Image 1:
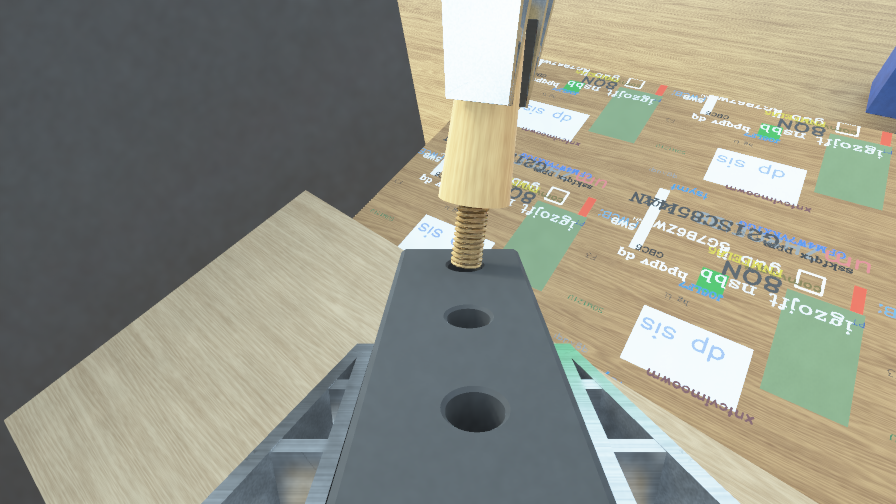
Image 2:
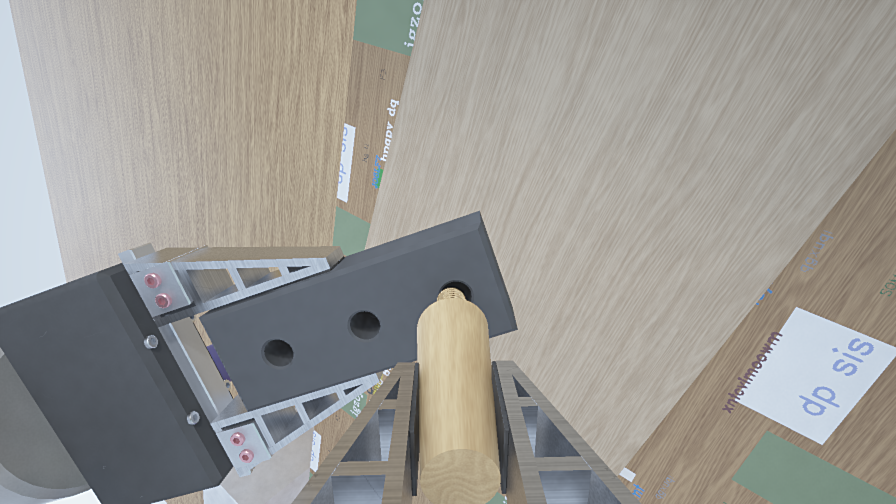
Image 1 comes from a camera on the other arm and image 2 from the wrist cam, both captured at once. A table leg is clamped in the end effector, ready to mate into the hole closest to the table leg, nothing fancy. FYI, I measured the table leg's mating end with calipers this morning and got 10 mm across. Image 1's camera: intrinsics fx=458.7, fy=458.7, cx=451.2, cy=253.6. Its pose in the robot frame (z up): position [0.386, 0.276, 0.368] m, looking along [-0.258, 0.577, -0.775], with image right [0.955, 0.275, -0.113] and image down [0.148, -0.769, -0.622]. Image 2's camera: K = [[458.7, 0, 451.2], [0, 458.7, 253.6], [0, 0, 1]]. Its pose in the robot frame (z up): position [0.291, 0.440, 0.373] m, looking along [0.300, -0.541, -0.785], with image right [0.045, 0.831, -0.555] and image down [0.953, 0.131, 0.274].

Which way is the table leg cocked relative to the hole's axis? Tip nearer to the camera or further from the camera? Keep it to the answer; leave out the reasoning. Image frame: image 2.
nearer
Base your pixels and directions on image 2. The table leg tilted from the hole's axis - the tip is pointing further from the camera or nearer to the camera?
nearer
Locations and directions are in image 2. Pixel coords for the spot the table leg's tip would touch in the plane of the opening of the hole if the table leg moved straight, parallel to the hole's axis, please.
x=451, y=299
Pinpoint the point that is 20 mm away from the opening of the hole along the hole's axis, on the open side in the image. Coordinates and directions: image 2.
x=453, y=320
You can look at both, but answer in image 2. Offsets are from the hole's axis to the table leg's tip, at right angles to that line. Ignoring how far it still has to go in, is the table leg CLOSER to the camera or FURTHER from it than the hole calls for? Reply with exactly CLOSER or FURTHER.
FURTHER
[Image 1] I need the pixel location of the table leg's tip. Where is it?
x=465, y=263
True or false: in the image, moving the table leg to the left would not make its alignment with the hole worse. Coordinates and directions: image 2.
False
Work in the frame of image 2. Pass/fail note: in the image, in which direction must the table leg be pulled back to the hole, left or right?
Right
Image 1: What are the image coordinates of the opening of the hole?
x=464, y=264
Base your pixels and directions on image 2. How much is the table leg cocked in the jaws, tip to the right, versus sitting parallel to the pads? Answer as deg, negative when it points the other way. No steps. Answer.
0
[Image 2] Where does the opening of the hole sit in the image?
x=456, y=297
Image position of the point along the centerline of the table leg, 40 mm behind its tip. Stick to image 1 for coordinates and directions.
x=482, y=131
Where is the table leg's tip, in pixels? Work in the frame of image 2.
x=451, y=300
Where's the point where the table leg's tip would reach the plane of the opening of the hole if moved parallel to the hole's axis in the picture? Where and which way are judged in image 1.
x=465, y=266
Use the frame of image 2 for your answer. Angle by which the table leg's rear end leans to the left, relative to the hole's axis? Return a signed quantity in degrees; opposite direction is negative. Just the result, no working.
-4
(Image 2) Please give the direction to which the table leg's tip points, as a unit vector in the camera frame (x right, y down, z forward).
[-0.02, -0.34, 0.94]
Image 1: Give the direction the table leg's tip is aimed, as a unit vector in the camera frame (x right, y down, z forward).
[-0.11, 0.94, 0.31]
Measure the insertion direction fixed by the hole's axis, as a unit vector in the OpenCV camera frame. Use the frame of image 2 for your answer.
[0.04, -0.26, 0.97]
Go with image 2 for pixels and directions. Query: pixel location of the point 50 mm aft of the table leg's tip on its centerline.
x=455, y=392
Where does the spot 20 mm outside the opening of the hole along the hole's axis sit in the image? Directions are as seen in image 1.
x=465, y=202
